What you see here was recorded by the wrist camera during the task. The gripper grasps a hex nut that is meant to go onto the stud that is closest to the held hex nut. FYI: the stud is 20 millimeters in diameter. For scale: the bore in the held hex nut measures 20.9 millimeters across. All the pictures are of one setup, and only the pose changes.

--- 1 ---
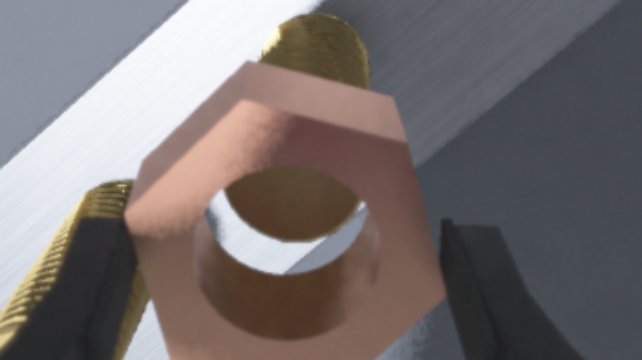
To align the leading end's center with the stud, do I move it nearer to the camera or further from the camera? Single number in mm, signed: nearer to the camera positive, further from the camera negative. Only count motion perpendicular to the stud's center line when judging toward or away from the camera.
1.8

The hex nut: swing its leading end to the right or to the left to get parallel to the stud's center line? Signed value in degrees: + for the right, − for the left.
5

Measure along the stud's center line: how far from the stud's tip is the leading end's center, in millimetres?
4.0 mm

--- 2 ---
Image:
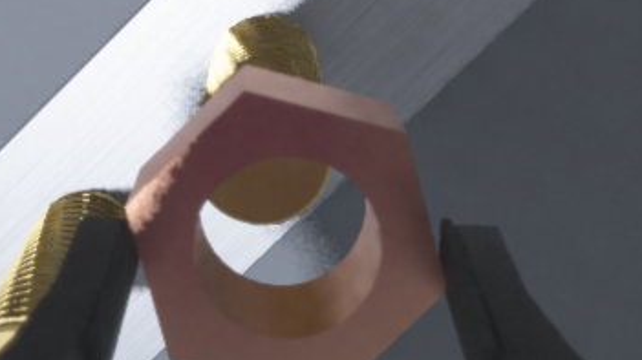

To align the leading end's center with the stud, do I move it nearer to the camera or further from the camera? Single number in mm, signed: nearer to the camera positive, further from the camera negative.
2.6

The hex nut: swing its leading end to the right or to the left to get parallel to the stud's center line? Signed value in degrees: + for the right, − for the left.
1

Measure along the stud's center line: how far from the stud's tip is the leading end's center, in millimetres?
11.4 mm

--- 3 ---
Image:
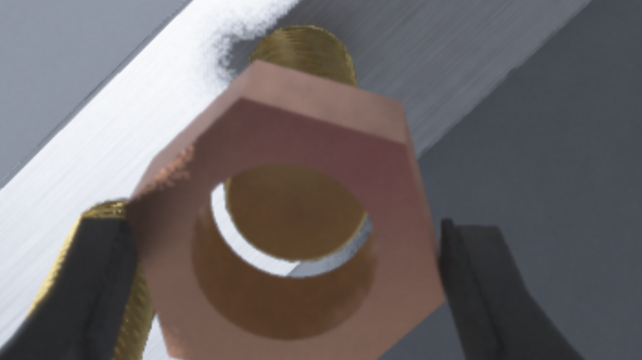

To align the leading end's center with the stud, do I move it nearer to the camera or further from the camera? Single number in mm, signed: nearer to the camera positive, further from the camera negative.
-2.0

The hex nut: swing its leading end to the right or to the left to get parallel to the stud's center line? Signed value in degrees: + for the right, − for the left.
-3

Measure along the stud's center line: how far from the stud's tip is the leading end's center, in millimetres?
6.3 mm

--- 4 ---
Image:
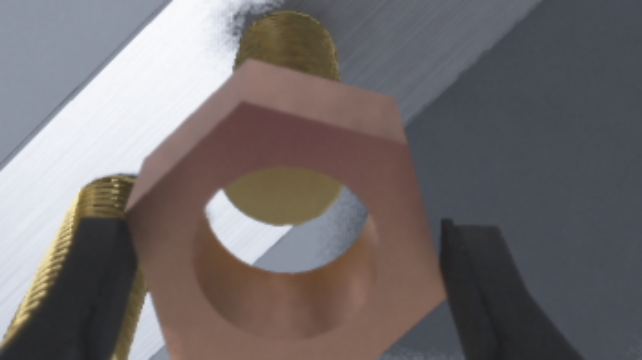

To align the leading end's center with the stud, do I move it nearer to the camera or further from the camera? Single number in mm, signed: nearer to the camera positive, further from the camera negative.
-3.7

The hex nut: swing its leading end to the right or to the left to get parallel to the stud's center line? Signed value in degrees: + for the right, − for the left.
0

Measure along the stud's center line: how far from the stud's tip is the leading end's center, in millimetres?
21.6 mm

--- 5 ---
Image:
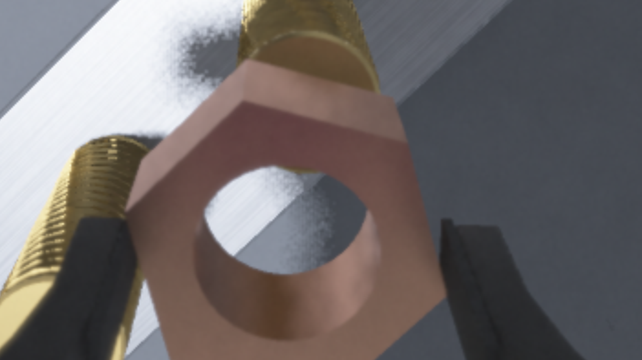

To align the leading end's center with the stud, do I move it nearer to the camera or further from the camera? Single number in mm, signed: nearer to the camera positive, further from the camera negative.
9.7

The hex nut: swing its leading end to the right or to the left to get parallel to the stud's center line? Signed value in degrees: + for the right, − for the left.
0

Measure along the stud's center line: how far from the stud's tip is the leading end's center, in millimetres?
7.1 mm

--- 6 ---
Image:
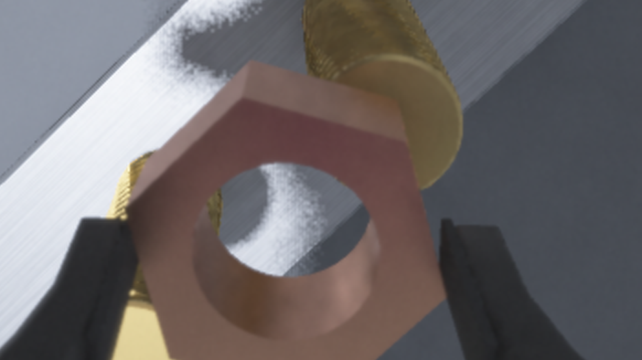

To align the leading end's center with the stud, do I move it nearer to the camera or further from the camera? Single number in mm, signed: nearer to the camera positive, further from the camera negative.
5.8

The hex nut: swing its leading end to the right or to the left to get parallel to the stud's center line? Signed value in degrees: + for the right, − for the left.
-2

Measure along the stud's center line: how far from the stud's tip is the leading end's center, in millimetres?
4.3 mm

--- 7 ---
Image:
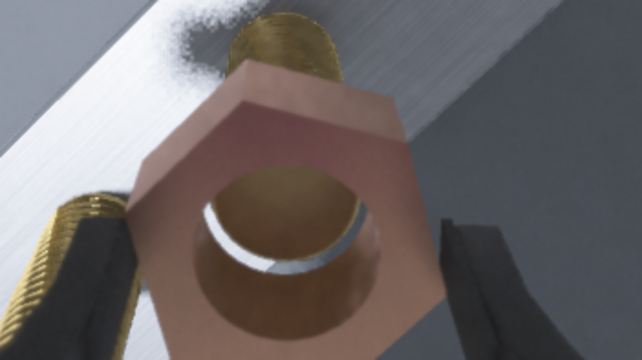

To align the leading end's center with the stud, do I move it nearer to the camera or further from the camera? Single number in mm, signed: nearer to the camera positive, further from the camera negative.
0.0

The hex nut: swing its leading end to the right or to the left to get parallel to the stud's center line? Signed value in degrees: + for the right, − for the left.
0

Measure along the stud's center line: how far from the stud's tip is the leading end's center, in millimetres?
1.1 mm

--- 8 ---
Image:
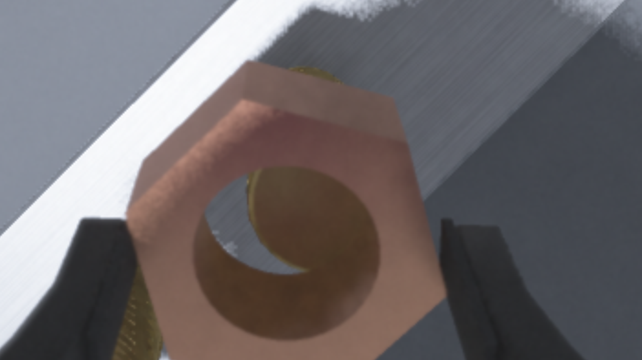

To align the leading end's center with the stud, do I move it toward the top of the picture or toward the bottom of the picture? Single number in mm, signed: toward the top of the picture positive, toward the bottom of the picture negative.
-1.8

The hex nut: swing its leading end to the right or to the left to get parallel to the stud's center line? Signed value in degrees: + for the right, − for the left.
-1

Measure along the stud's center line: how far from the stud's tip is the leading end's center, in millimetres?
Hard to tell when looking along the axis: about 0 to 9 mm. A look from the side would settle it.
